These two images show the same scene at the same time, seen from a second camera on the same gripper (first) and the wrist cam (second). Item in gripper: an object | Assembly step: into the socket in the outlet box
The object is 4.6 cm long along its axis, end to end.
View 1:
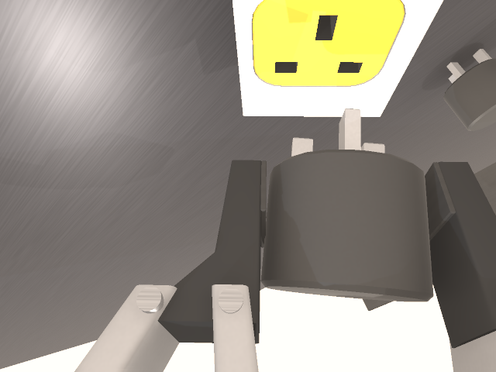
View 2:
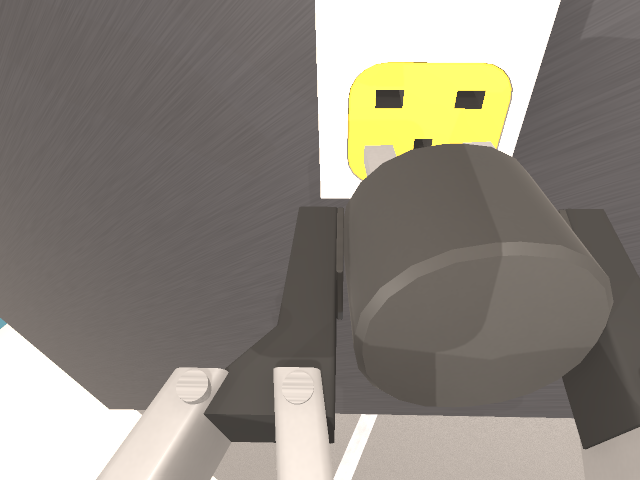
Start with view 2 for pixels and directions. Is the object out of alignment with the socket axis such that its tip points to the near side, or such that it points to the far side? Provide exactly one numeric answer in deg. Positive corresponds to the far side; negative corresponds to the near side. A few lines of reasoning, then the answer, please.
If it were straight, the object would be seen about 38° from end-on
It's seen about 35° from end-on
Its back end leans 38 - 35 = 3° to the near side, so its tip points to the far side
=> 3
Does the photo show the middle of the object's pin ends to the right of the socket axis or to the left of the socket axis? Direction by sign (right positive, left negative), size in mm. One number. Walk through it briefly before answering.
Tip at [421, 186], socket at [424, 130]
Gap along the axis ≈ 29.5 mm
Pushed straight in, it lands at [408, 125]
Its miss has a component of 14.5 px left
Scale that way ≈ 3.56 px/mm
Offset = 14.5 / 3.56 = 4.1 mm
=> -4.1
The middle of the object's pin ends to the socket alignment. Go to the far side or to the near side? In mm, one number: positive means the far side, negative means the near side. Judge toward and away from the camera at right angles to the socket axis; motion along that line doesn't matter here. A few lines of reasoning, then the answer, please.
View 2: tip at [421, 186], socket at [424, 130]
View 1: tip at [343, 128], socket at [322, 46]
Let g be the gap along the axis, d the offset away from view 2's camera, and s the offset to the right in view 2
s ≈ -4.1 mm
In view 2 it looks 12.4 mm out along the axis: 0.51 g + 0.86 d + 0.02 s = 12.4
In view 1 it looks 23.1 mm out along the axis: 0.72 g - 0.69 d + 0.08 s = 23.1
Solving: g = 29.6 mm, d = -3.0 mm
=> 3.0
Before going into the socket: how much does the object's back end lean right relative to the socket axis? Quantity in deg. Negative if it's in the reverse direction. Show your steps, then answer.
Tip at [421, 186]
30 mm back along its center line: [454, 272]
If it were straight, that would be at [440, 281]
The difference has a component of 15.3 px right
At about 5.46 px/mm, that's 15.3 / 5.46 = 2.8 mm
Its back end leans asin(2.8 / 30) = 5° that way, so its tip points left
=> 5
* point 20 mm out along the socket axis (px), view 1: [325, 98]
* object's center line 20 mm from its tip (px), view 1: [342, 193]
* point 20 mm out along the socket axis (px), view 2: [434, 169]
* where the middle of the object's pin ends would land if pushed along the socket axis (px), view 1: [336, 50]
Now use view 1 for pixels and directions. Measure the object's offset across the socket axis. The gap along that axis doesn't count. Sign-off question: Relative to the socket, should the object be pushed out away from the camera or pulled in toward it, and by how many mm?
In toward the camera, 2.7 mm
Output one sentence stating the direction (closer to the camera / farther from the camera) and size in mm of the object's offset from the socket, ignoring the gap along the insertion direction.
The object is 2.7 mm farther from the camera.
